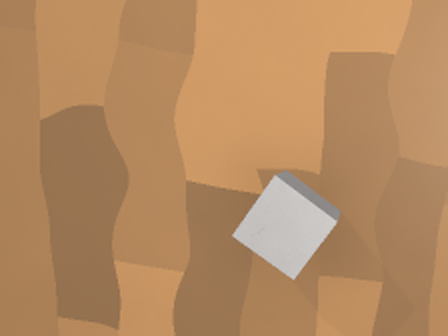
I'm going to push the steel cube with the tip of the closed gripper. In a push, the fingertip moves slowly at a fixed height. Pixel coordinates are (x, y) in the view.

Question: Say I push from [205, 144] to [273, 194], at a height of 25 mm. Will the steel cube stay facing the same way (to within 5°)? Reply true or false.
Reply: false
